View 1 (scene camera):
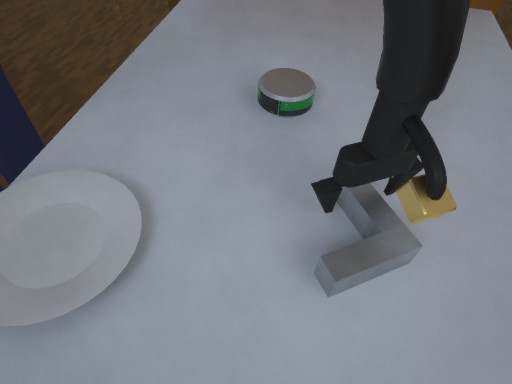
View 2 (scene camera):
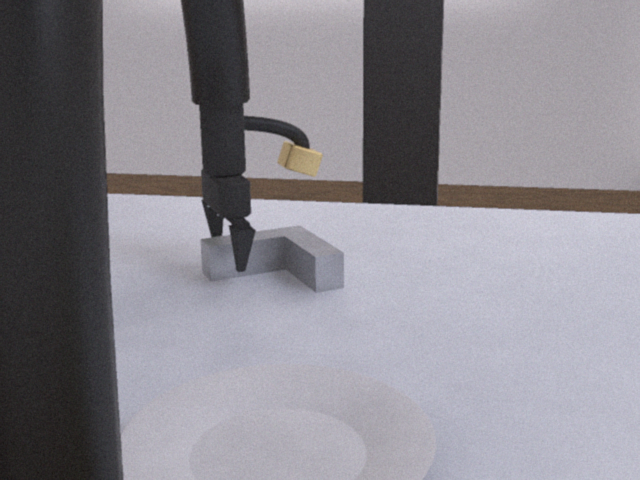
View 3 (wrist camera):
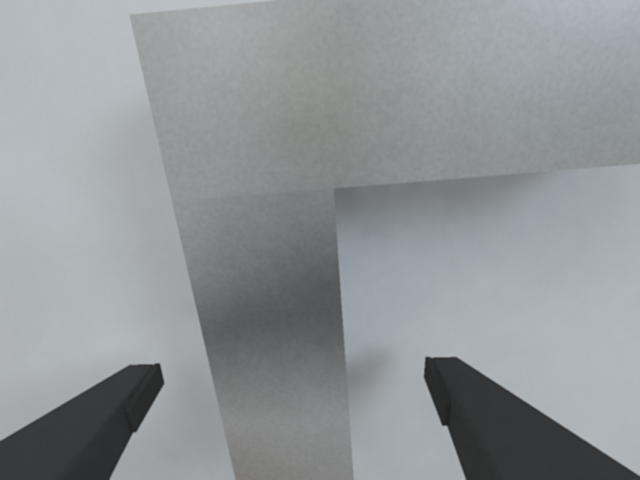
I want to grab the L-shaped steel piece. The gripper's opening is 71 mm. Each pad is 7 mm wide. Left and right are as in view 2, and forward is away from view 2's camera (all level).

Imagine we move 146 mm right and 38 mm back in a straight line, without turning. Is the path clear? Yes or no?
No
